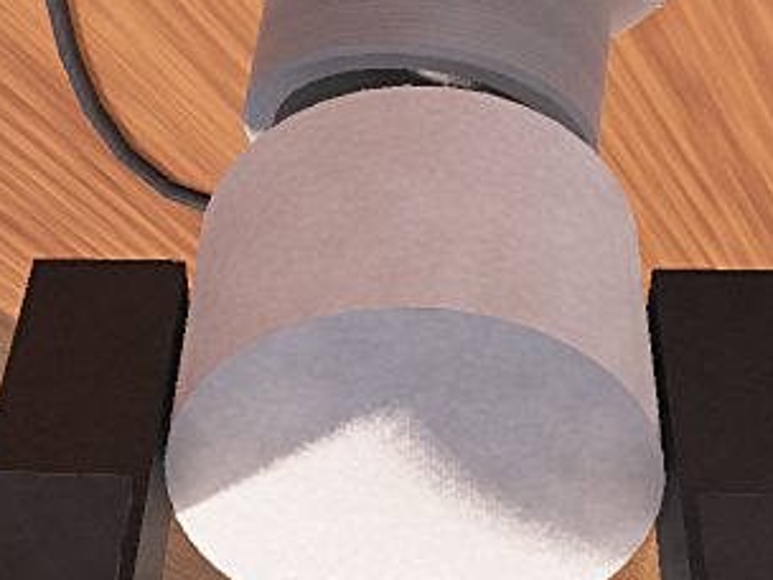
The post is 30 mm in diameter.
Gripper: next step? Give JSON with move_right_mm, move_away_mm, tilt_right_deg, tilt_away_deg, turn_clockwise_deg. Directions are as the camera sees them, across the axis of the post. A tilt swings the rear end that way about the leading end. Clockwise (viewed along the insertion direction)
{"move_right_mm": -1.3, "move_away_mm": 0.4, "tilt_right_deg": -5, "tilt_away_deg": 23, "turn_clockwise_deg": 0}
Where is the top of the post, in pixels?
[416, 147]
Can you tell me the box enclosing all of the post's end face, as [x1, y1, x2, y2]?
[249, 54, 589, 226]
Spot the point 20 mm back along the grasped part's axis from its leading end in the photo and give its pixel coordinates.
[411, 443]
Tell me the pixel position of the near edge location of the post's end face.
[429, 56]
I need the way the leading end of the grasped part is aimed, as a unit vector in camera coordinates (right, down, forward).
[0.09, -0.71, 0.70]
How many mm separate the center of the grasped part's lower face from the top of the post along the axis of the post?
10.7 mm
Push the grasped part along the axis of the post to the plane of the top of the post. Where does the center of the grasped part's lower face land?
[432, 147]
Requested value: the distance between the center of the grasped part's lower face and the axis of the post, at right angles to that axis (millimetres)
1.4 mm
